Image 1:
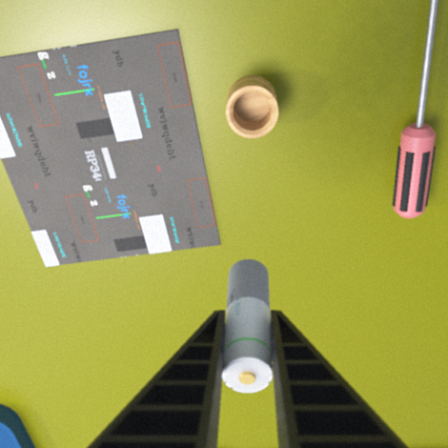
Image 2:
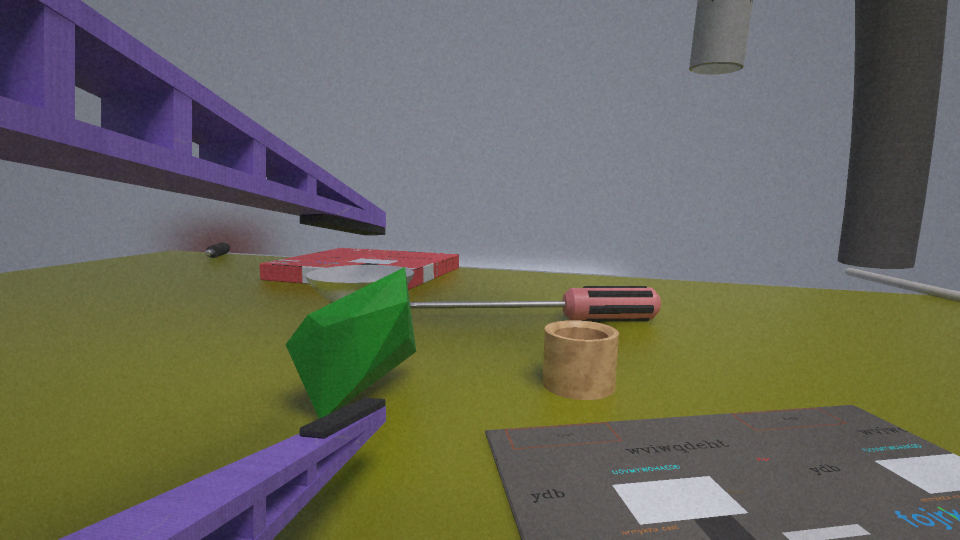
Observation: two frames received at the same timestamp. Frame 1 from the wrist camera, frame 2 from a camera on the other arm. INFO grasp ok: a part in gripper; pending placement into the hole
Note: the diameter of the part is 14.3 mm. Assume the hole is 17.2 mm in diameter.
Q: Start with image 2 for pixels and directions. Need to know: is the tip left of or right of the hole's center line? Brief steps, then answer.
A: Tip at (715,69), hole at (581,330)
Gap along the axis ≈ 78.4 mm
Pushed straight in, it lands at (690,332)
Its miss has a component of 109.2 px right
Scale that way ≈ 3.3 px/mm
Offset = 109.2 / 3.3 = 33.1 mm
Answer: right

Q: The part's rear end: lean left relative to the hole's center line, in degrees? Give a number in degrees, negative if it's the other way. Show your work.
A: Tip at (715,69)
10 mm back along its center line: (720,31)
If it were straight, that would be at (719,32)
The difference has a component of 1.5 px right
At about 3.88 px/mm, that's 1.5 / 3.88 = 0.4 mm
Its rear end leans asin(0.4 / 10) = 2° that way, so its tip points left
Answer: -2
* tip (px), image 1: (248,274)
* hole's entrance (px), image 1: (252,112)
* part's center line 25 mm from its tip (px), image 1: (248,319)
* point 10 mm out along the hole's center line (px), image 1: (252,119)
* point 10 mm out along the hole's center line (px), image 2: (582,299)
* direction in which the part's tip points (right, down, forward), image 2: [-0.05, 0.98, 0.19]
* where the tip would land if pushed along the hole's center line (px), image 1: (248,185)

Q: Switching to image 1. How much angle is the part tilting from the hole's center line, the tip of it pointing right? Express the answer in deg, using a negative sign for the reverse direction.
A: 1

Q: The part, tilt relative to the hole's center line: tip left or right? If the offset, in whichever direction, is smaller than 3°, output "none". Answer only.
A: none
